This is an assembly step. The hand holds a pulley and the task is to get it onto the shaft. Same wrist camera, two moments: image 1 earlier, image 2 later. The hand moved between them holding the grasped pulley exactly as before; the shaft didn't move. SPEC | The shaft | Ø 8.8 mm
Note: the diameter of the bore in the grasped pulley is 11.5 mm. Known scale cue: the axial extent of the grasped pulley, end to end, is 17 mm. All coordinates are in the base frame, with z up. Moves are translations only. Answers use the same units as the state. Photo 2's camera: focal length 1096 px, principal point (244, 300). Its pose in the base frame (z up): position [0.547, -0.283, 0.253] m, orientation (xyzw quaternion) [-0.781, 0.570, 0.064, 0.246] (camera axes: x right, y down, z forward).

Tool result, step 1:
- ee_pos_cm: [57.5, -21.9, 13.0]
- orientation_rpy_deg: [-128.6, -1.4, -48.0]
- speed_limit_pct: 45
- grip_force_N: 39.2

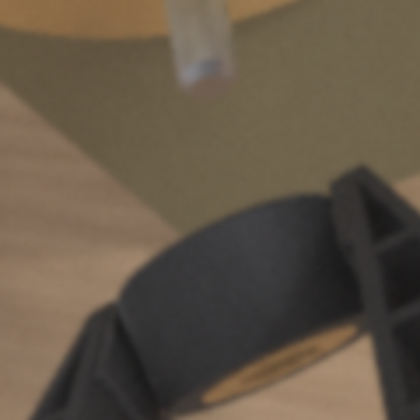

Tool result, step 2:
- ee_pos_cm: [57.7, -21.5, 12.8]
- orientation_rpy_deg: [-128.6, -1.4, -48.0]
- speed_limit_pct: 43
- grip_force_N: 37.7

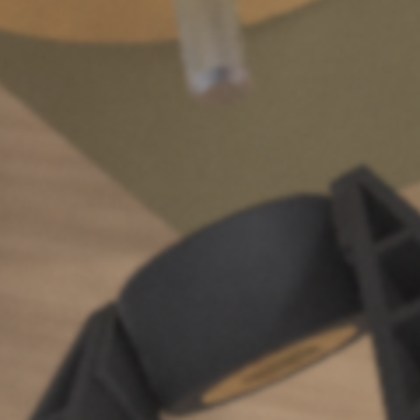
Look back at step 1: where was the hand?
[57.5, -21.9, 13.0]
